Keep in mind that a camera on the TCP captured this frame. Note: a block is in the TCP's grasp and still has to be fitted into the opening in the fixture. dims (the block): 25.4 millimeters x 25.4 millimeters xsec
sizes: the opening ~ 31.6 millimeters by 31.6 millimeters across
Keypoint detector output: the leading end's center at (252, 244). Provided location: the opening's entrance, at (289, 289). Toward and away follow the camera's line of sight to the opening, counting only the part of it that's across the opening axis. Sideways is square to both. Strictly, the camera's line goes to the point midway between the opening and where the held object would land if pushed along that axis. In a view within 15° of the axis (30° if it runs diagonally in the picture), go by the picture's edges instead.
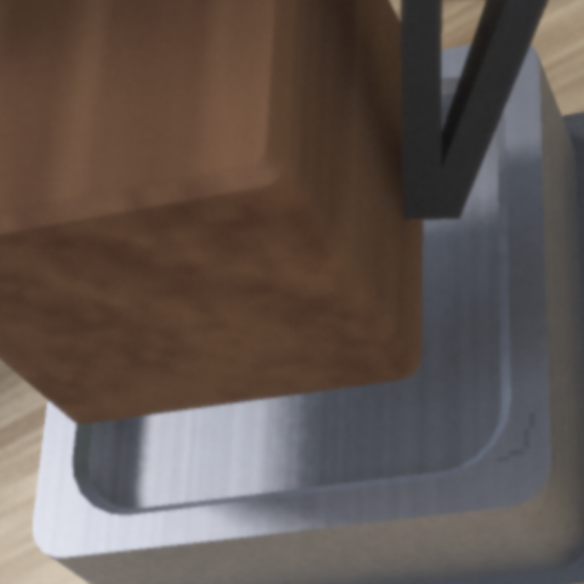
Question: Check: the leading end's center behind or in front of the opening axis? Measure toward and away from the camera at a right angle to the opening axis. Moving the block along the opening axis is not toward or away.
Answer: In front

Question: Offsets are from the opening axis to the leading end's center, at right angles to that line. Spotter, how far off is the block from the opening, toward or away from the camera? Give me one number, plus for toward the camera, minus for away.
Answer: +1 mm
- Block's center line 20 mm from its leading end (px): (120, 72)
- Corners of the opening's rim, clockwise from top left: (116, 149), (493, 77), (499, 459), (77, 510)
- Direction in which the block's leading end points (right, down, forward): [0.31, 0.42, 0.85]
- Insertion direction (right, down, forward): [0.31, 0.42, 0.85]
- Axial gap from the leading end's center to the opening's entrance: 7 mm
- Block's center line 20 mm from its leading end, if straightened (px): (120, 72)
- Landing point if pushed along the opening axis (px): (292, 296)
